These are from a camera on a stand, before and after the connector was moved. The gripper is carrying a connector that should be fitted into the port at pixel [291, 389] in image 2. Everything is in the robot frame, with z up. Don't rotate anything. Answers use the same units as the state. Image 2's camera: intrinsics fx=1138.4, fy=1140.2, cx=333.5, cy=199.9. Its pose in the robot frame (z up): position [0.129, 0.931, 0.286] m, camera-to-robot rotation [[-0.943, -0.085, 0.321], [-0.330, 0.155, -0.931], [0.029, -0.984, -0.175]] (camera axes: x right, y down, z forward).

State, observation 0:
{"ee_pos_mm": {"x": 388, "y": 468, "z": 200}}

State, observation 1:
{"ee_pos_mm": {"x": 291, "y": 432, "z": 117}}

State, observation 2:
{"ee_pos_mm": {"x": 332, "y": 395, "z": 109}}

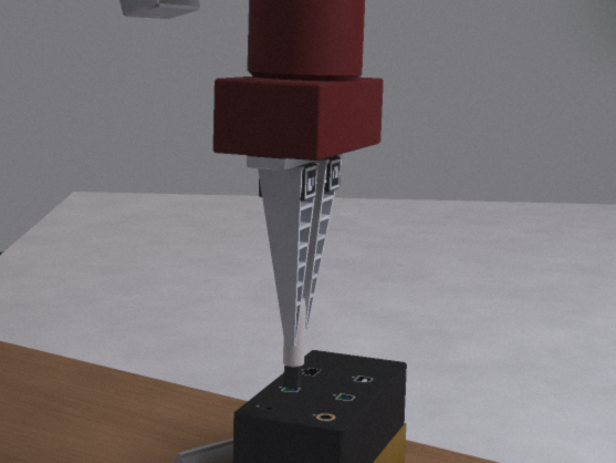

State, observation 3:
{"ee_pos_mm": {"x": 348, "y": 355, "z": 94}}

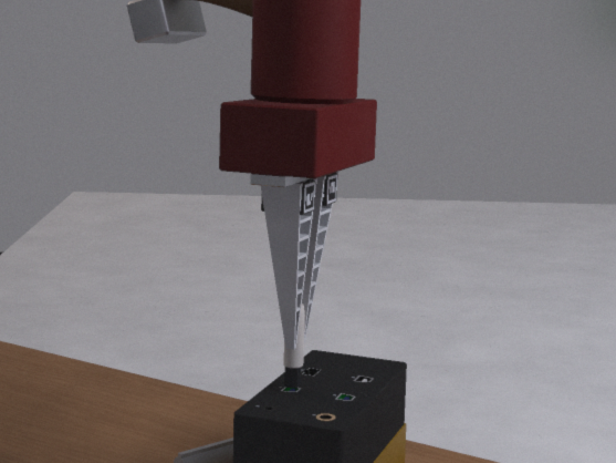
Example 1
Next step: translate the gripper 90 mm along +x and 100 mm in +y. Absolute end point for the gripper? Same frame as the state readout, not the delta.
{"x": 438, "y": 455, "z": 94}
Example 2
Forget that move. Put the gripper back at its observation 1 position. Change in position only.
{"x": -57, "y": 77, "z": 23}
